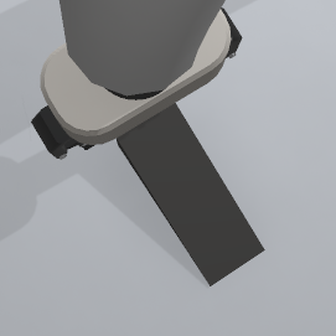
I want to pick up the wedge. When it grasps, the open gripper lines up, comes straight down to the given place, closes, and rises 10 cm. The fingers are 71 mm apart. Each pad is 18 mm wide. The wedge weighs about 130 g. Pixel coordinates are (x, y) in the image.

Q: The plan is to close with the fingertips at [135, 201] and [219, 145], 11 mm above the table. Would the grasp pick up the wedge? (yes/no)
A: yes
